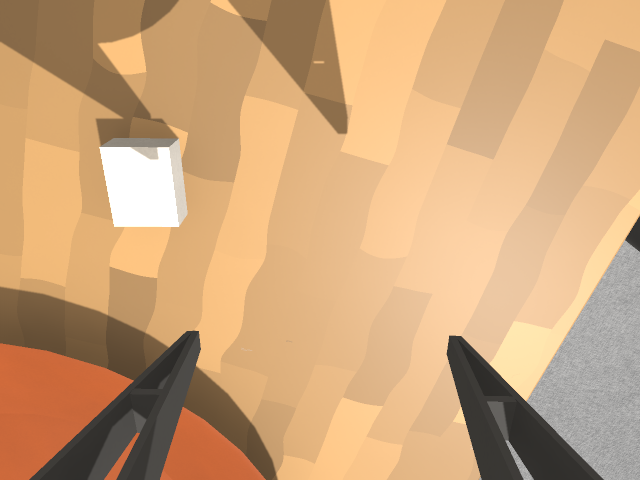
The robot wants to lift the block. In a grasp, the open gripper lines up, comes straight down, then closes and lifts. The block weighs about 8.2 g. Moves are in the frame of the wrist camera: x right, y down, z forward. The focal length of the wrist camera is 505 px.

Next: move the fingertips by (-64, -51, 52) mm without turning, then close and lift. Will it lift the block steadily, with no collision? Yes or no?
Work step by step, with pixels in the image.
Open fingertips: (57, 173) and (235, 176)
Their height above the table: 6 mm
Way in: clear.
The fingers overlap it by 7 mm from their tips.
Width at the pads: 23 mm
Once gripped, the pads press on it head-on.
Weight: about 8.2 g
Center of mass: (146, 182), 3 mm horizontally from the middle of where it's gripped
The pads can hold that.
Answer: Yes

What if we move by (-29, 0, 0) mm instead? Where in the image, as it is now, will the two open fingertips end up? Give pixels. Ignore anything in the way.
(88, 340) and (336, 344)

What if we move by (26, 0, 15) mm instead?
(300, 330) and (523, 334)

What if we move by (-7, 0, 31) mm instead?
(200, 321) and (401, 324)

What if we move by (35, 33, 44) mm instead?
(330, 410) and (517, 414)

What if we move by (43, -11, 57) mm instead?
(351, 279) and (525, 283)

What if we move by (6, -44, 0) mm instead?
(222, 174) and (470, 178)

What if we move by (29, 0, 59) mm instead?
(314, 309) and (486, 312)
